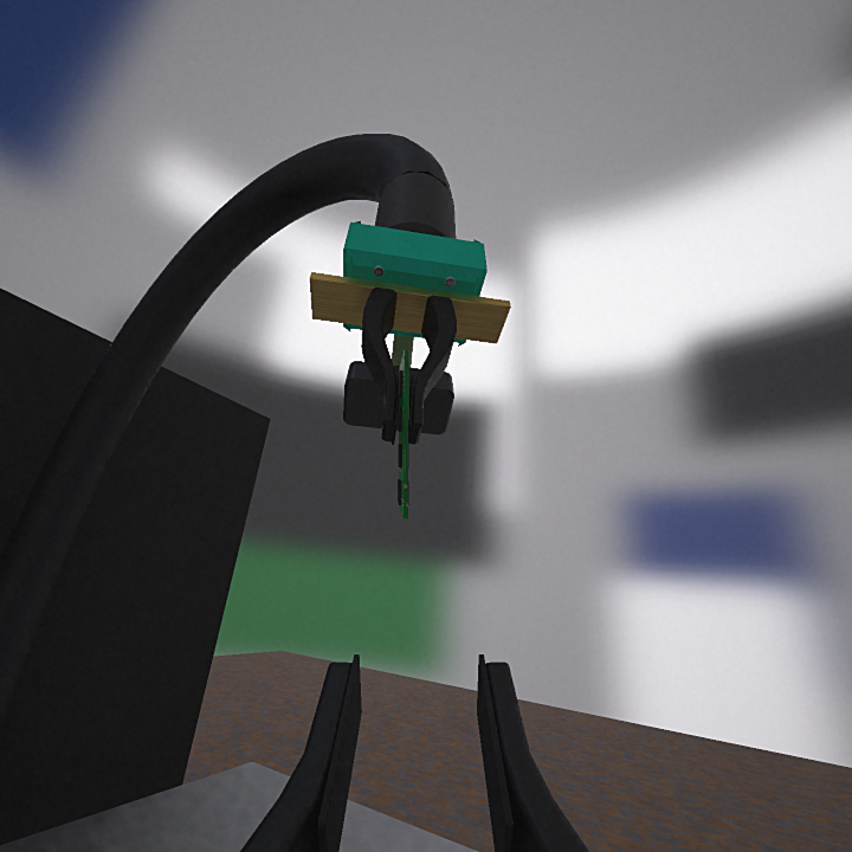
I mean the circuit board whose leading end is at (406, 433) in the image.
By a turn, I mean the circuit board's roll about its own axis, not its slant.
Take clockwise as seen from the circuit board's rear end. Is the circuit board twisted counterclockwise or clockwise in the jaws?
Clockwise

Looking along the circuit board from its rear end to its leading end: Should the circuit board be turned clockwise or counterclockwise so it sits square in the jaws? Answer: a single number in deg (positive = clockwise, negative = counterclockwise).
-6

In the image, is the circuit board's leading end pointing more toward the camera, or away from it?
Toward
